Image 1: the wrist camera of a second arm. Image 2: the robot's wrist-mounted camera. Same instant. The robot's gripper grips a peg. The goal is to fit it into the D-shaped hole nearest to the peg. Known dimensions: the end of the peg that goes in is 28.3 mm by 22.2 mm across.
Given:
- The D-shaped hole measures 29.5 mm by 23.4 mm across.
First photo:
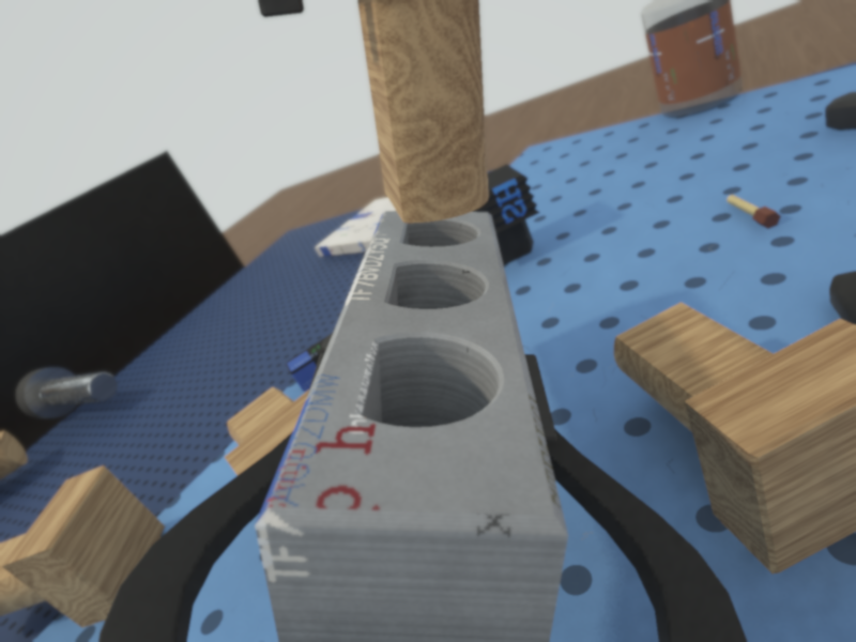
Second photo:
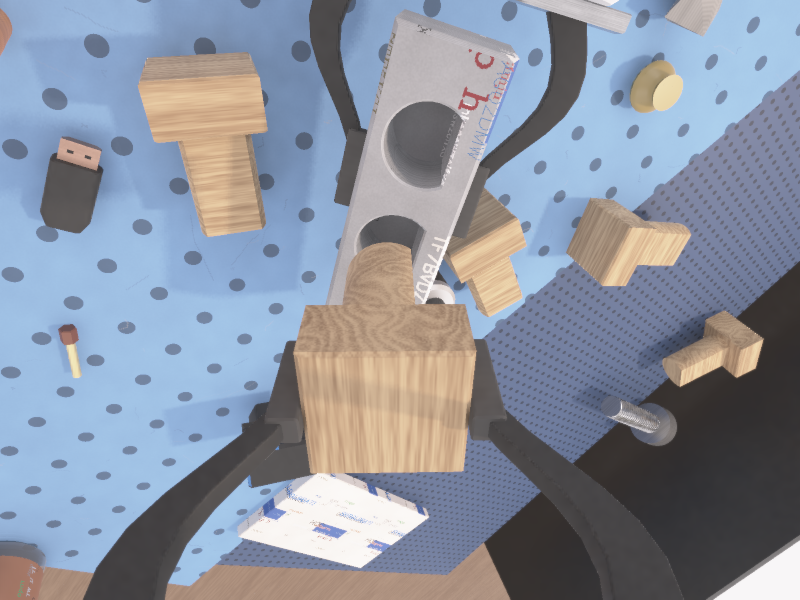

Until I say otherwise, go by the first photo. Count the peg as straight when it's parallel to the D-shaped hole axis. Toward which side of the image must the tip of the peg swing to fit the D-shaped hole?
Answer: Left
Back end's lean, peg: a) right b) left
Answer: b
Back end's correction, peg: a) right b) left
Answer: a
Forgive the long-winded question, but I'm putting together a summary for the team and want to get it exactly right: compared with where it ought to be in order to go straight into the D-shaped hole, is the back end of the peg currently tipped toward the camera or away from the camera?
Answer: Toward
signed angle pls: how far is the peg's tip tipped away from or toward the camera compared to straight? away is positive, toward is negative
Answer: +3°
